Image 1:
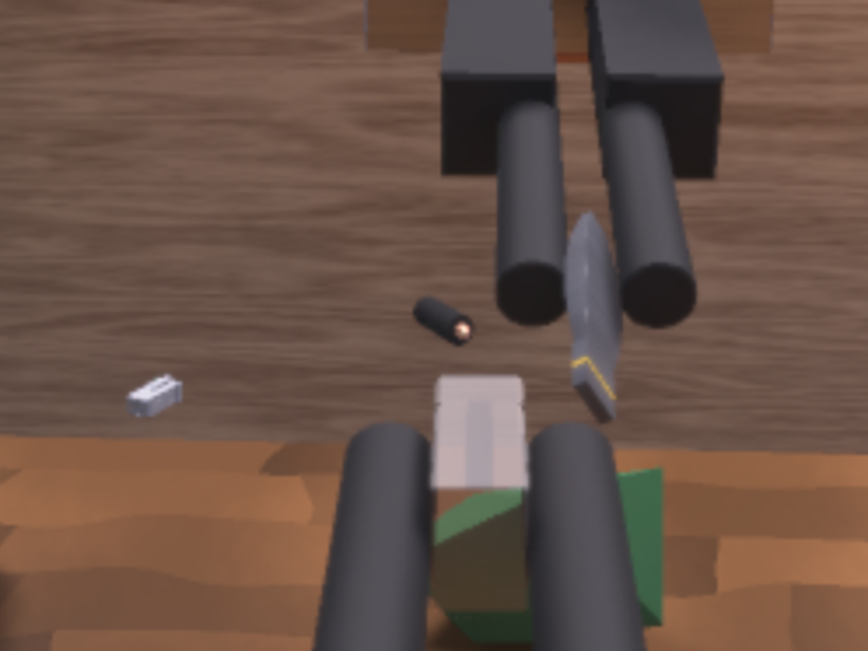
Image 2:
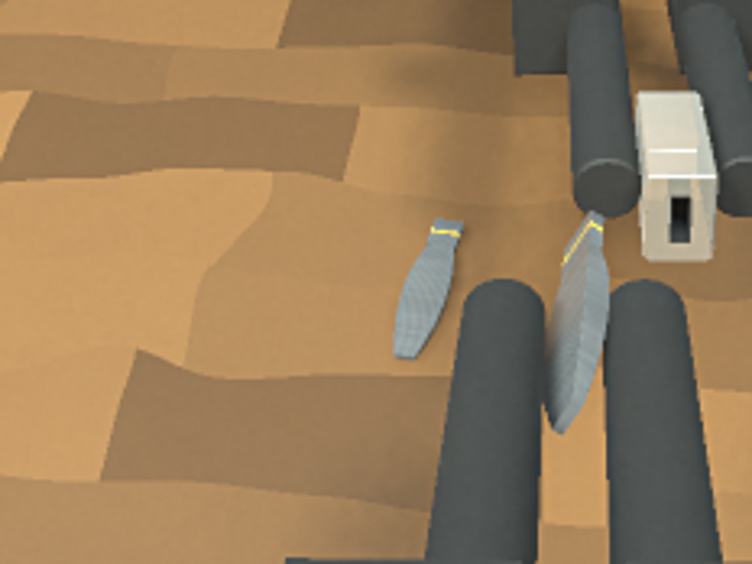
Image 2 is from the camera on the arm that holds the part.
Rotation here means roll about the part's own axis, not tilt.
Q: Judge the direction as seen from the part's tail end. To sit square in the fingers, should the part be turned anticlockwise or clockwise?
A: anticlockwise
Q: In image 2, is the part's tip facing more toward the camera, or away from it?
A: away
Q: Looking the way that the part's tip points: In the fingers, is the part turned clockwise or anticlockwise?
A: clockwise
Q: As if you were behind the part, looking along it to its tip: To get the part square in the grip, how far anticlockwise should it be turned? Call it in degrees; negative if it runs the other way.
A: 31
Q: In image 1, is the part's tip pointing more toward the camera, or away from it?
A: toward
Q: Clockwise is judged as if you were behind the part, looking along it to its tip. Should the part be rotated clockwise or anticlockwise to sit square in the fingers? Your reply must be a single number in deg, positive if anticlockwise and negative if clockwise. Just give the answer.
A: 31
